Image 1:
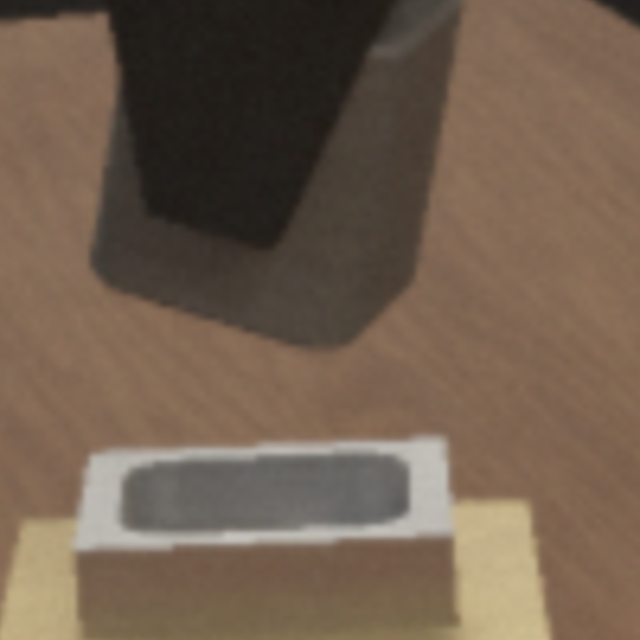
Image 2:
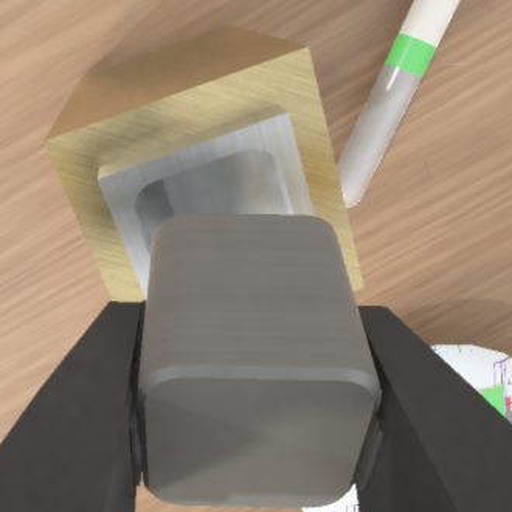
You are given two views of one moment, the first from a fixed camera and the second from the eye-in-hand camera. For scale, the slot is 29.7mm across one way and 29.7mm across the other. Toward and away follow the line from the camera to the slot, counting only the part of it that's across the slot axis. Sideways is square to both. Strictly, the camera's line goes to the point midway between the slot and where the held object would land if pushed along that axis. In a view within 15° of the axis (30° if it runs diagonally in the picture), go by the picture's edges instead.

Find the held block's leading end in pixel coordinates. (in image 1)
(252, 277)
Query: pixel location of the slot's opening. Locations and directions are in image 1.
(264, 492)
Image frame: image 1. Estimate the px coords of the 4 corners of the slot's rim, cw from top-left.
(126, 461), (407, 449), (412, 525), (114, 537)
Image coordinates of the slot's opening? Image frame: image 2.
(221, 235)
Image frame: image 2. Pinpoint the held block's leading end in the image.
(240, 283)
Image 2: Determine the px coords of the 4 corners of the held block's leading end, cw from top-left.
(158, 214), (334, 217), (310, 341), (161, 338)
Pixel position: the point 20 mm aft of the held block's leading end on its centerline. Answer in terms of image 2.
(247, 373)
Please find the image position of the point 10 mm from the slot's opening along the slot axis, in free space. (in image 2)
(228, 254)
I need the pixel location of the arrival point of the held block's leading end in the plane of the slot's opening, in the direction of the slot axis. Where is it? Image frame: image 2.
(222, 236)
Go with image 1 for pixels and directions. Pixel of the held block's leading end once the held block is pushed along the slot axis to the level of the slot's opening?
(267, 491)
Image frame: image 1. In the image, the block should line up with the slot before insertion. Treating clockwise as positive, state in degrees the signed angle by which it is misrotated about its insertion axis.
+18°
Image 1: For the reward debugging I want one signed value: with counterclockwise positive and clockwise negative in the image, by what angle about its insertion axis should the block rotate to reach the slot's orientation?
18°
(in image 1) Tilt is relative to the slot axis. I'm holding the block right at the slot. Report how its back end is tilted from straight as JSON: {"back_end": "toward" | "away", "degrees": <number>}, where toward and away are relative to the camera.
{"back_end": "toward", "degrees": 11}
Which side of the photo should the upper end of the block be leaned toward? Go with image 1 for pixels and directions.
The left.
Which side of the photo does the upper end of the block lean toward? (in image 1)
The right.
